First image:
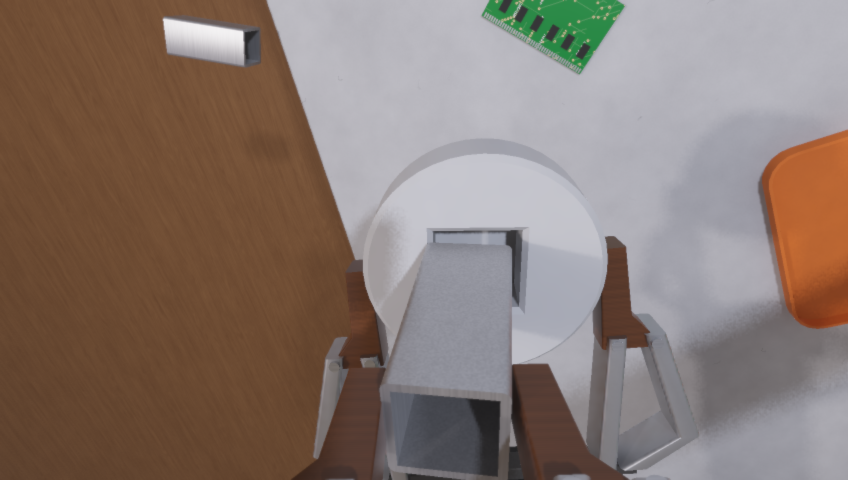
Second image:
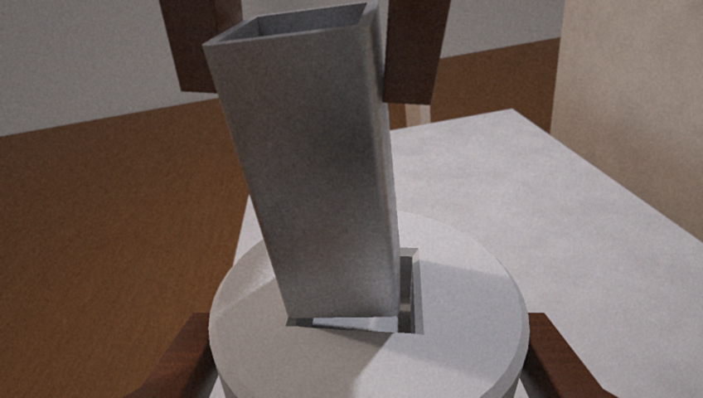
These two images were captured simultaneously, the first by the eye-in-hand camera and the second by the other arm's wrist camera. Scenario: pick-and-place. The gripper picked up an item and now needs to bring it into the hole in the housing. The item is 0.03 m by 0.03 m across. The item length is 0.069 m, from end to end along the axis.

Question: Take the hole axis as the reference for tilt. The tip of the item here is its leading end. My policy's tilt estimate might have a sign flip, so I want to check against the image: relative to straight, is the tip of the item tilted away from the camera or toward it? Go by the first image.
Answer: The tip is tilted toward the camera.
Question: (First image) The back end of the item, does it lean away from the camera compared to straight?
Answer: Yes
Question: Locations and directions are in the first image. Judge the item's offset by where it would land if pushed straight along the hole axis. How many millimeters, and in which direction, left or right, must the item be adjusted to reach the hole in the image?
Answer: 3.4 mm, right
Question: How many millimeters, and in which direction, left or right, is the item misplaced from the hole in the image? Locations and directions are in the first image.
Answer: 3.4 mm, left
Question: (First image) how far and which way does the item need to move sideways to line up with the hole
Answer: 3.4 mm right
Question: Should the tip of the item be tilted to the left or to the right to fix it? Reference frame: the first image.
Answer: The tip should be tilted to the left.
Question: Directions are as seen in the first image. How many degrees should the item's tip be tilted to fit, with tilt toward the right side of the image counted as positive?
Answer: -6°
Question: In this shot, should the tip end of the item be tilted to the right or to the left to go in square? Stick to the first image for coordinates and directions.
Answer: It should be tilted to the left.
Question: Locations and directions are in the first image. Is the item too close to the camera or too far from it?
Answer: Too far
